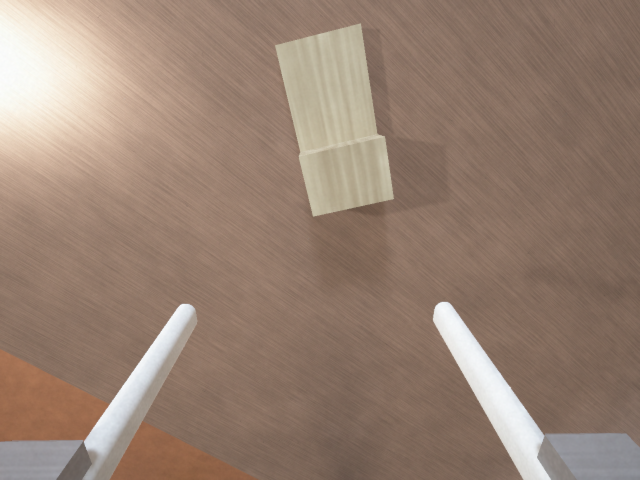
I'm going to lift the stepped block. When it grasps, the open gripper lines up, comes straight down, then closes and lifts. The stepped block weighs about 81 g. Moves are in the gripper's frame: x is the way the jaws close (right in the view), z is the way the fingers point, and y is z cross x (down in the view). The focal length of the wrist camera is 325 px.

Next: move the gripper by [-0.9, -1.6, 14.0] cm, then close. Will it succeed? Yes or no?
No

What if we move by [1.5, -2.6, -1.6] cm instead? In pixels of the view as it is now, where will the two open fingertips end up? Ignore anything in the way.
[218, 273] and [509, 271]

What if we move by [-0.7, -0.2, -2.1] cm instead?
[151, 348] and [435, 346]

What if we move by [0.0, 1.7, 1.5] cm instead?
[213, 326] and [417, 324]

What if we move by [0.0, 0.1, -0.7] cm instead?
[191, 328] and [438, 326]

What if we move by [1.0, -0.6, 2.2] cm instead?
[234, 273] and [440, 272]

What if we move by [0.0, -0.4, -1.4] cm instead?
[181, 329] and [448, 326]

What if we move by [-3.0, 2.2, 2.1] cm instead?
[153, 330] and [348, 328]
